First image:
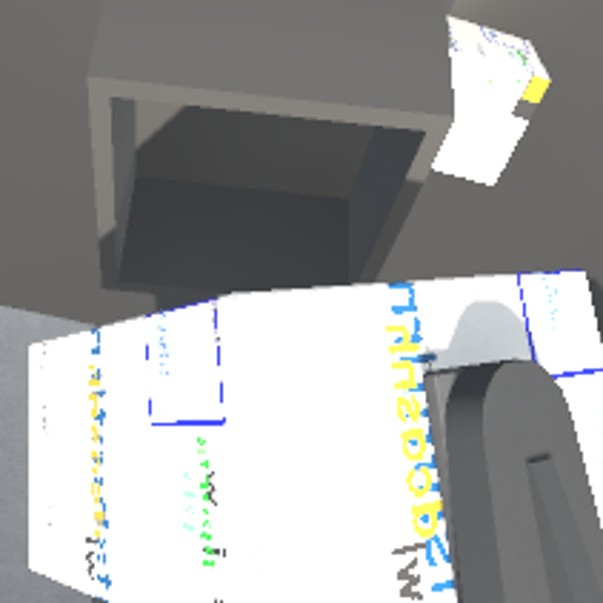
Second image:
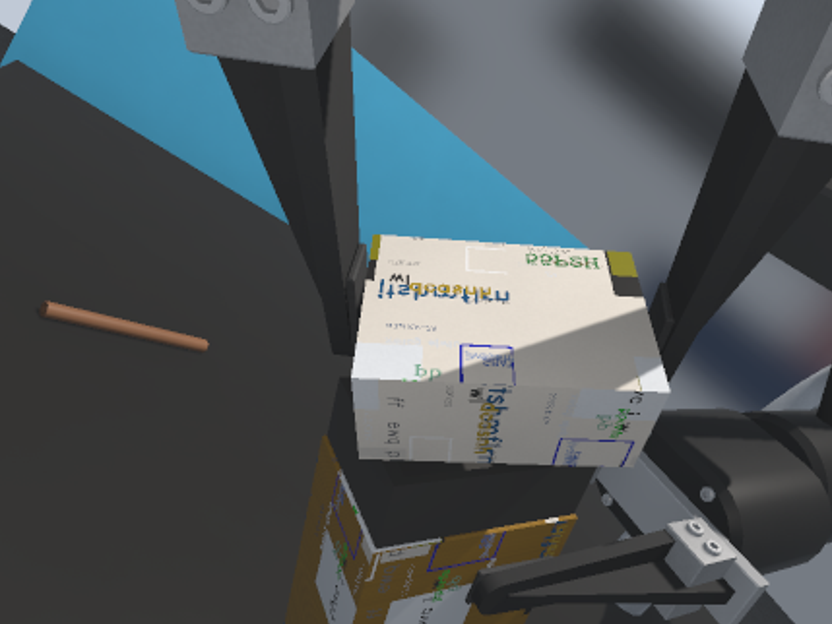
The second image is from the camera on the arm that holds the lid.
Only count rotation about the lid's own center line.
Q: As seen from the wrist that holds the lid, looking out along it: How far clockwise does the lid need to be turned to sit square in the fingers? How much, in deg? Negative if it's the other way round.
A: 6
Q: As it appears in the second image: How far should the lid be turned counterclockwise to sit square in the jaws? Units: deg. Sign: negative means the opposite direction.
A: -6
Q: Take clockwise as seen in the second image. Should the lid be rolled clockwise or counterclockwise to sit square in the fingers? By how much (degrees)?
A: 6 degrees clockwise
